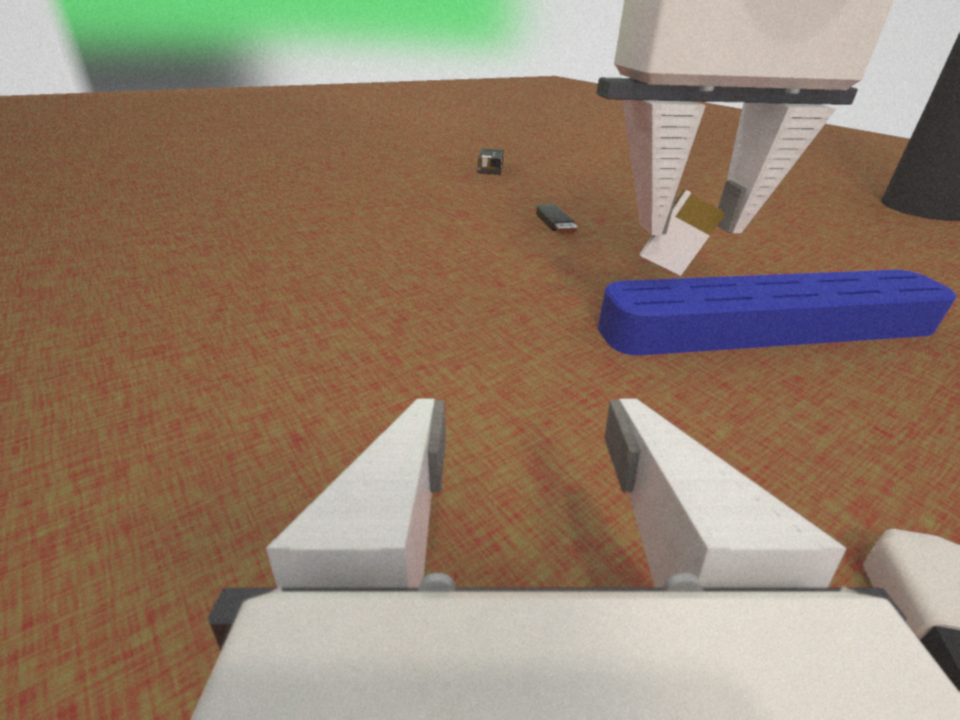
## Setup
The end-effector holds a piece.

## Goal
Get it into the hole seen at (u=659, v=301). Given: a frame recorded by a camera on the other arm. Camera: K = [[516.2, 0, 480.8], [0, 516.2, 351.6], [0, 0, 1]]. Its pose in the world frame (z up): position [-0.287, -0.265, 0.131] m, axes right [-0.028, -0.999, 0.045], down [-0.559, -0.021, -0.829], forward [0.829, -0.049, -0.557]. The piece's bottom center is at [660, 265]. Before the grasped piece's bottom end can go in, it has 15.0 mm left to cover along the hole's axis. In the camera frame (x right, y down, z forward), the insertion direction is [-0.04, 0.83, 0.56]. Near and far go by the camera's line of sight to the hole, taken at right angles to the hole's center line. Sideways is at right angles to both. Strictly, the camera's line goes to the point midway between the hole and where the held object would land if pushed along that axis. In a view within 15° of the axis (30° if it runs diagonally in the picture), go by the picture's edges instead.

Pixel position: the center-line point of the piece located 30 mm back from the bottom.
[702, 205]
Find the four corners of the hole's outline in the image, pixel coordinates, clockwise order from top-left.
[632, 301], [682, 299], [685, 302], [635, 304]
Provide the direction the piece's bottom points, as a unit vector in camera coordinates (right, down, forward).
[-0.45, 0.78, 0.42]
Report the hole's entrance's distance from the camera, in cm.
25.0 cm
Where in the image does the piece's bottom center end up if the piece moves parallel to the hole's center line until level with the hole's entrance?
[652, 295]
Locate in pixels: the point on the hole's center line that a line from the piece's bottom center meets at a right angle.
[667, 271]
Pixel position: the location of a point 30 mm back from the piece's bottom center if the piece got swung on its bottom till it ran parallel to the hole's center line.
[677, 199]
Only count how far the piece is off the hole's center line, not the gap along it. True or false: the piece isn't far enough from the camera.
False
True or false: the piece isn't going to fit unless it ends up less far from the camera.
True
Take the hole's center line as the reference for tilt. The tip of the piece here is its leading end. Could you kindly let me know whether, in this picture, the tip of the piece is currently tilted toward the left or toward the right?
The tip is tilted toward the left.
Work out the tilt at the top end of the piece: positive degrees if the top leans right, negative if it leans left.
+21°
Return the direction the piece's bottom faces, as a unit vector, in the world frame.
[-0.07, 0.41, -0.91]
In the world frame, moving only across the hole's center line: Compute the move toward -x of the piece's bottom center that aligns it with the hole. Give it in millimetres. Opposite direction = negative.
+6.5
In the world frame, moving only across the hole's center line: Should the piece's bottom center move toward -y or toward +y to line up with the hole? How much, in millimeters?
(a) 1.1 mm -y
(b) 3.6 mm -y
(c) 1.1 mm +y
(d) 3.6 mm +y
a
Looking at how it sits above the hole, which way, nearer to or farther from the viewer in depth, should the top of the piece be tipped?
Toward the viewer
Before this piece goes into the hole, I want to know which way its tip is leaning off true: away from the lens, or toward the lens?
Toward the lens
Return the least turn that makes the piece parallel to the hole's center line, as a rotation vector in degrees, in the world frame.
[-25, -4, 0]
